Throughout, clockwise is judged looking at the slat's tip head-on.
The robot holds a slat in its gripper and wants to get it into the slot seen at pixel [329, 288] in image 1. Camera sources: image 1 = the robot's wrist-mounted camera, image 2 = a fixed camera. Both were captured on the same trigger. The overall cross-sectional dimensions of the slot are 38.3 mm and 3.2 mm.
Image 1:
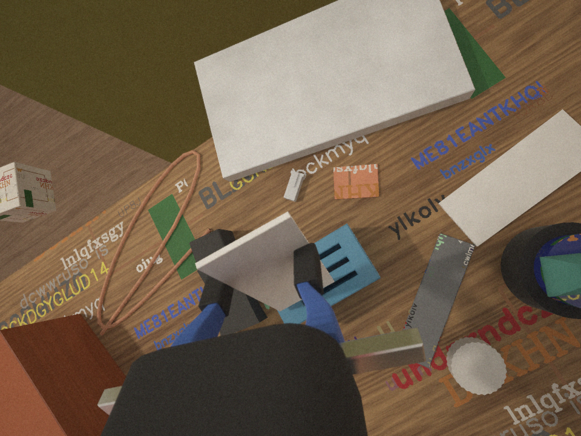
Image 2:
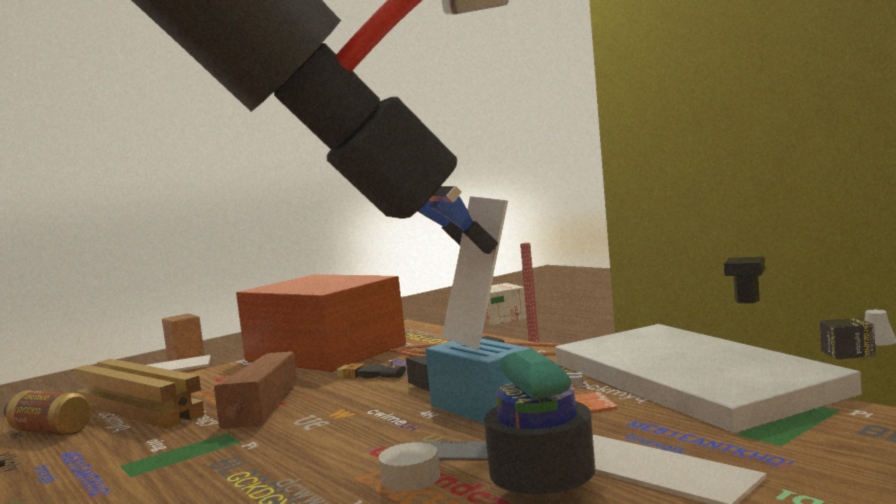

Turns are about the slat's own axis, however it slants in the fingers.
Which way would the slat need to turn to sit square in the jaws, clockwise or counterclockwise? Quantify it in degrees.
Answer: 16° counterclockwise
